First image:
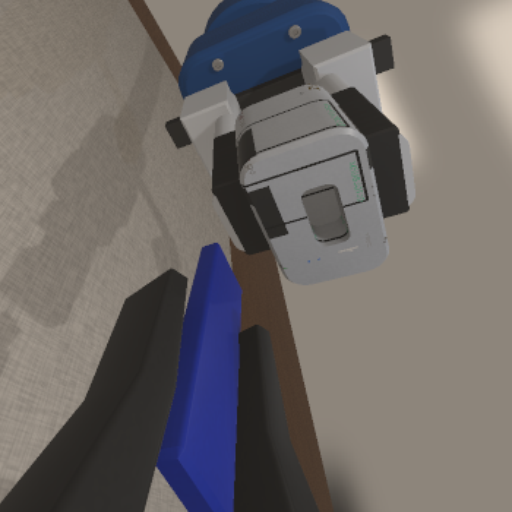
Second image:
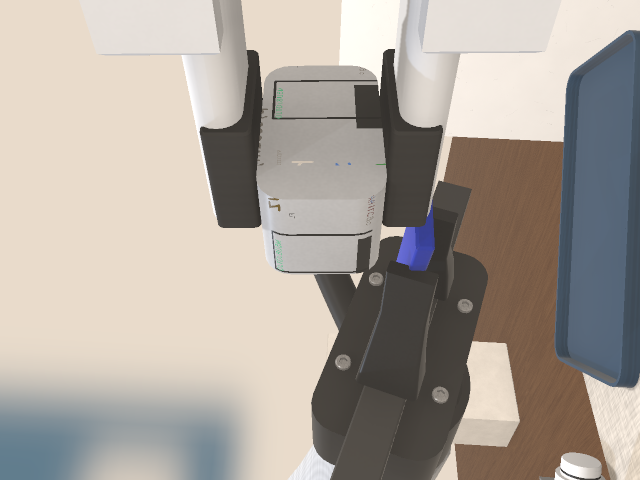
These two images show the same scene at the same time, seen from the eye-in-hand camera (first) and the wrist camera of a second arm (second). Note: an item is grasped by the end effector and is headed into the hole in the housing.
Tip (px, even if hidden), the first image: (222, 268)
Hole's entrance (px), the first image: (326, 217)
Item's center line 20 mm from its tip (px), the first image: (212, 340)
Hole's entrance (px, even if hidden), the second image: (315, 203)
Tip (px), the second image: (424, 221)
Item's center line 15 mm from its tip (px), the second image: (416, 246)
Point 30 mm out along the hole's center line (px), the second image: (316, 275)
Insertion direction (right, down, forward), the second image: [-0.01, -0.63, -0.77]
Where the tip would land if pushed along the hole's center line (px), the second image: (425, 215)
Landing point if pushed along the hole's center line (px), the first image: (222, 260)
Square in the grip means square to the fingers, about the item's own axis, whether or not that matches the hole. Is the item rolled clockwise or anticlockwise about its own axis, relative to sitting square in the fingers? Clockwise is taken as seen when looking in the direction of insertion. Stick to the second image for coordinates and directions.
Clockwise
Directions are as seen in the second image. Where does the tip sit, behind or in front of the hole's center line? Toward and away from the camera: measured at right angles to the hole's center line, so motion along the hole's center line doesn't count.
In front
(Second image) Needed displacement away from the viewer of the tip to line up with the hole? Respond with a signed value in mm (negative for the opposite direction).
1.3
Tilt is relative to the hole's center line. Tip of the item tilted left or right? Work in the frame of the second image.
Right
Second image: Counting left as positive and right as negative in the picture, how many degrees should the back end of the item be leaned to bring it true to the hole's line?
-1.8°
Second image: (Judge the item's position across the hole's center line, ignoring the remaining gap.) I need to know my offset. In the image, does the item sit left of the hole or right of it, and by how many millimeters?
Right of it, 26.7 mm
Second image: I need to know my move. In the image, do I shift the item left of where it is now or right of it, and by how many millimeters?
Left of it, 26.7 mm
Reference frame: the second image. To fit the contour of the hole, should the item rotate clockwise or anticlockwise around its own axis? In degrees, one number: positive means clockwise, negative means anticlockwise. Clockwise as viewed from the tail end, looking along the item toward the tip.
1.8
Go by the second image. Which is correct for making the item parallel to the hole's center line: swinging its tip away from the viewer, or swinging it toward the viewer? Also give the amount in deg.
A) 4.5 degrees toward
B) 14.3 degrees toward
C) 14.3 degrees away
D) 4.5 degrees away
C
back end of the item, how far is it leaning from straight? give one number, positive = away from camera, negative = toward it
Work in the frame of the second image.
+14.3°
